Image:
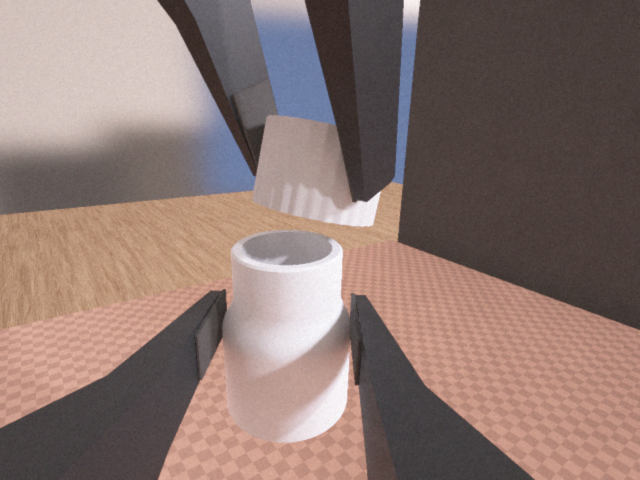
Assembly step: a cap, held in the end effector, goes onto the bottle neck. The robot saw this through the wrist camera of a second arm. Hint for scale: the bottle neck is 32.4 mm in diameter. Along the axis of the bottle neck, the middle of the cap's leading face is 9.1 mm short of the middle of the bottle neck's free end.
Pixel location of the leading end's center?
x=313, y=211
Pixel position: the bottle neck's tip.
x=287, y=246
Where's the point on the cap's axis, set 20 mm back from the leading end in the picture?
x=326, y=144
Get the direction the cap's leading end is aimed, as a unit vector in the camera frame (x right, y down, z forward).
[-0.20, 0.96, 0.17]
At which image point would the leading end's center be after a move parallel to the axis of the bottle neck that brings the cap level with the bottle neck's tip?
x=312, y=239
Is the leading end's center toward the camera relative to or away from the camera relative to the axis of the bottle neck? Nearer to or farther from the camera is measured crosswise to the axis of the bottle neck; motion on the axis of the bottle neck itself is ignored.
away
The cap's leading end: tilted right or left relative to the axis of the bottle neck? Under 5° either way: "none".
left
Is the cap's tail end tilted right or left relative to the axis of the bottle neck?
right
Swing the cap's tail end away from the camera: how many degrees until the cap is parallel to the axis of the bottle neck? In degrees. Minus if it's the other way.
-9
